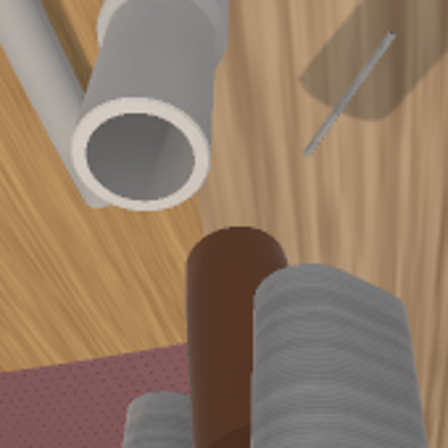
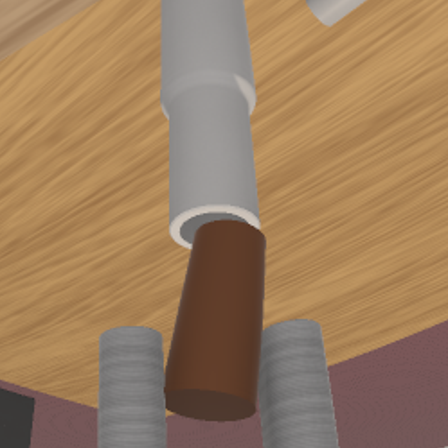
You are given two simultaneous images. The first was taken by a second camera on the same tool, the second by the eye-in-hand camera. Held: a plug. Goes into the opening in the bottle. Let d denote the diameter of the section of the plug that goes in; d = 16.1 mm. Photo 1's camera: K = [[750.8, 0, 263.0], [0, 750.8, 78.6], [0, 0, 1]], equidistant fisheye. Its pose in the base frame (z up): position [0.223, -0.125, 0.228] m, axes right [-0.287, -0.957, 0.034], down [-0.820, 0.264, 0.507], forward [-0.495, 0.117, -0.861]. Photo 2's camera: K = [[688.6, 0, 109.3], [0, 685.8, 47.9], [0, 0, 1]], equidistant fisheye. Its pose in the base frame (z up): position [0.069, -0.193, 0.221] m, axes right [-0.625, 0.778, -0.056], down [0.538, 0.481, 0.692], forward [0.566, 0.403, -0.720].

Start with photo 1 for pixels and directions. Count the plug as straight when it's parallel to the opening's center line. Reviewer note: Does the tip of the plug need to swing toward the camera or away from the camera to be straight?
The tip needs to swing 7° toward the camera.
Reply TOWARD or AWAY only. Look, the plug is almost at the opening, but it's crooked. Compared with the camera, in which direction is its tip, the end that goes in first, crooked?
AWAY
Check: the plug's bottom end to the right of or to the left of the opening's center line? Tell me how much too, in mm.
right, 15.1 mm
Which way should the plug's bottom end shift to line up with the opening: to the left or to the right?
left
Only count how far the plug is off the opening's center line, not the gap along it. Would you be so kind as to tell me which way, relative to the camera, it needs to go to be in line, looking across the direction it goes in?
Toward the camera
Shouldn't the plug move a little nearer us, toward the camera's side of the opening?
Yes
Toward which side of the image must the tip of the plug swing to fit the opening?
Right
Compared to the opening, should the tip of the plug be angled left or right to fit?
Right.
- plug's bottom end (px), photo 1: (235, 267)
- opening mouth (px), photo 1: (139, 158)
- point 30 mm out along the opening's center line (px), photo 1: (115, 309)
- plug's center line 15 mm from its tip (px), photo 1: (249, 339)
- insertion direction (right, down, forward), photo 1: [-0.03, -0.51, 0.86]
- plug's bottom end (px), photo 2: (229, 240)
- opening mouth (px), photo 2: (214, 230)
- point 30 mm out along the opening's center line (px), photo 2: (218, 351)
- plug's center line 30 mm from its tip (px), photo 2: (211, 377)
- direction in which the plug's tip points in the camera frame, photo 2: [0.20, -0.66, 0.73]
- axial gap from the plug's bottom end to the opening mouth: 12.6 mm
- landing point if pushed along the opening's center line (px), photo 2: (227, 188)
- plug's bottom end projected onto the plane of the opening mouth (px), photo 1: (235, 210)
